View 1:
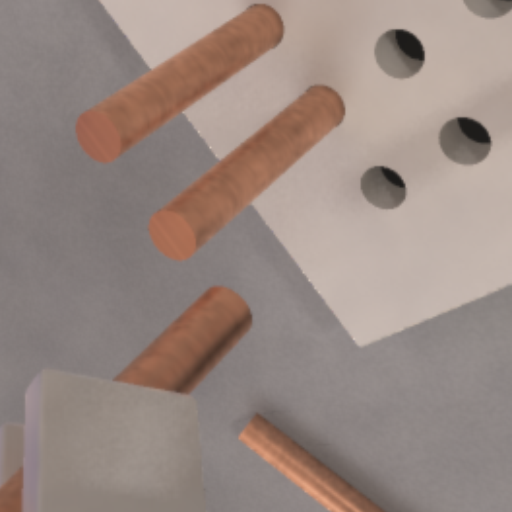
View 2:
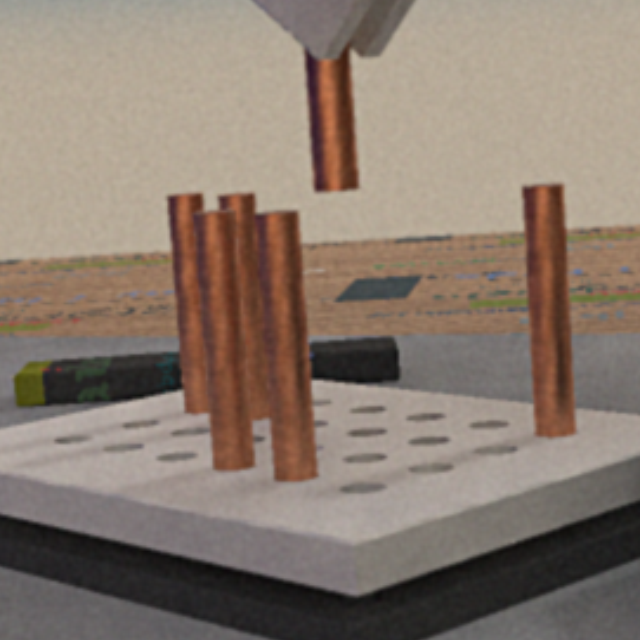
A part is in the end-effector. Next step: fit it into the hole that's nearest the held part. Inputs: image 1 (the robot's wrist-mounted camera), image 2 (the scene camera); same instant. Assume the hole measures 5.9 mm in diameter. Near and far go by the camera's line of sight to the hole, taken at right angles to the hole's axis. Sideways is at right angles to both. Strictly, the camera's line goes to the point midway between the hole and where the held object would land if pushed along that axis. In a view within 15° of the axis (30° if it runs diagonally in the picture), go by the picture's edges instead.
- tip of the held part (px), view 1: (226, 311)
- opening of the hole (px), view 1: (383, 188)
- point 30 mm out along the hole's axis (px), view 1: (266, 312)
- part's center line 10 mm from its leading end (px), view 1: (170, 368)
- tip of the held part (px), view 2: (336, 190)
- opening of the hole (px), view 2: (363, 488)
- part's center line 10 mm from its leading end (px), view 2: (331, 108)
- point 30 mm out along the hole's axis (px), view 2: (346, 247)
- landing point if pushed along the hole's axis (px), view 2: (356, 481)
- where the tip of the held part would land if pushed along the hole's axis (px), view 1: (380, 156)

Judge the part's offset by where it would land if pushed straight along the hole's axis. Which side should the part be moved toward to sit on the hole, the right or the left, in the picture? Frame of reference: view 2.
right

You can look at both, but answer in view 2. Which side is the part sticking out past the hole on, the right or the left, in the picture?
left

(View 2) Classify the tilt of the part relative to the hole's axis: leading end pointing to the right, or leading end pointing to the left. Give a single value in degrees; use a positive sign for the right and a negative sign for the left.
0

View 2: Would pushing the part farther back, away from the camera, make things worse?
Yes

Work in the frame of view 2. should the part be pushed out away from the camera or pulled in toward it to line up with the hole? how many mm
pulled in toward the camera, 4.2 mm

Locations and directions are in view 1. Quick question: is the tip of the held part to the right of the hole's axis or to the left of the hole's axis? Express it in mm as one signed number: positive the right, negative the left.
-2.9

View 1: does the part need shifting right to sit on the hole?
yes
